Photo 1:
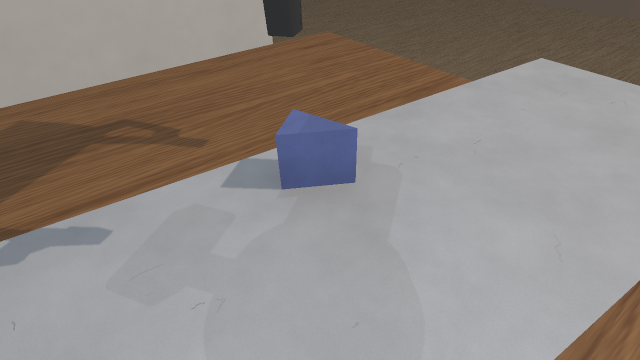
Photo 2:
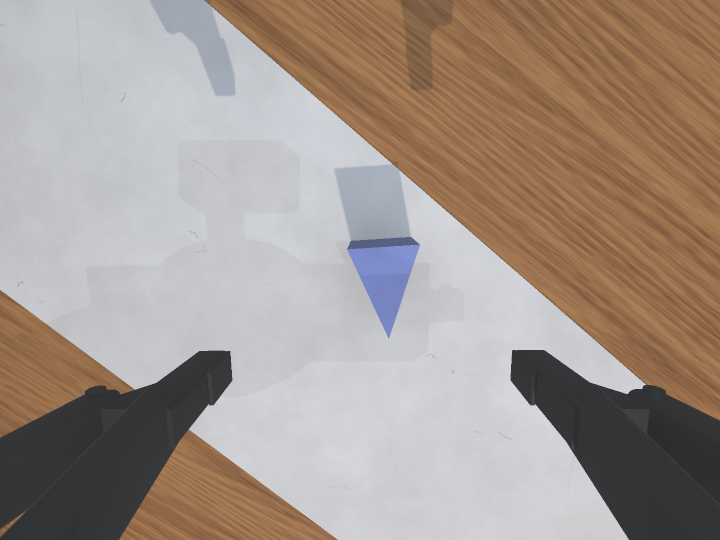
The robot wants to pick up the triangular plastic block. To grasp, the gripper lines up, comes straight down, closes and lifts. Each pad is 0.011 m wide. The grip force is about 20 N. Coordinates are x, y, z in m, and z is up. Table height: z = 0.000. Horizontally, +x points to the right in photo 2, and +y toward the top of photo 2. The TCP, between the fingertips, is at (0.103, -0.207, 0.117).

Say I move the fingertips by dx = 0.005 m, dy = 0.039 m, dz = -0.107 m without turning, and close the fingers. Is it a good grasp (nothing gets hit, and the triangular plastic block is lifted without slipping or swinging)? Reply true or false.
false
